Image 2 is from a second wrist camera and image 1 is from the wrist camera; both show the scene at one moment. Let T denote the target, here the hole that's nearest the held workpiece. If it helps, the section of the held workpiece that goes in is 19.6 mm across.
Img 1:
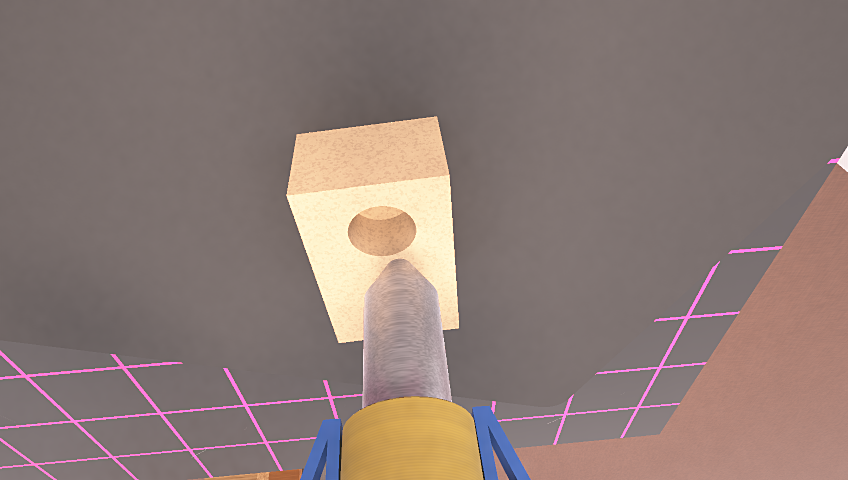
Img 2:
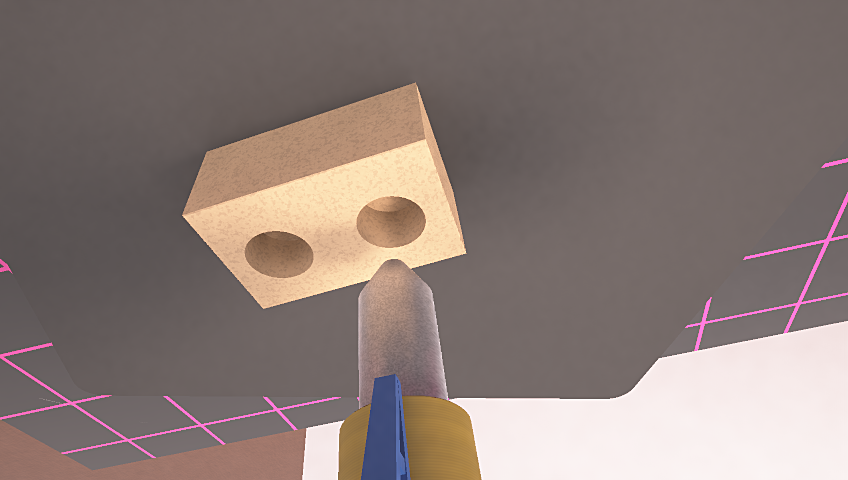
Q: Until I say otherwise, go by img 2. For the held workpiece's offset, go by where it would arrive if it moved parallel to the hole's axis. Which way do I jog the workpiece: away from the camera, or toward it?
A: toward
